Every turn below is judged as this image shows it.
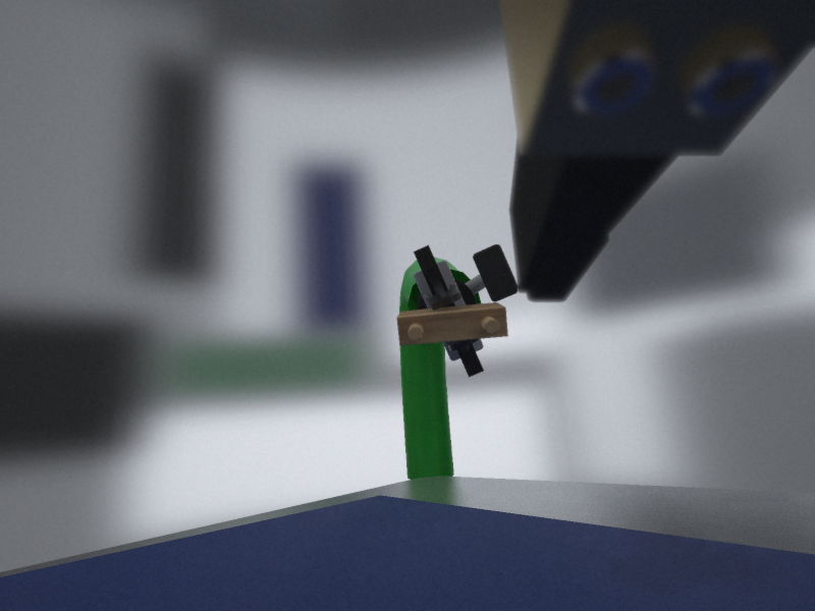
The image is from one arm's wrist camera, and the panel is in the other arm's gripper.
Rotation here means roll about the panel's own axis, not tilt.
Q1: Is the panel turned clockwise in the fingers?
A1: Yes

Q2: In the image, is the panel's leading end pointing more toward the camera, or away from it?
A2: Toward
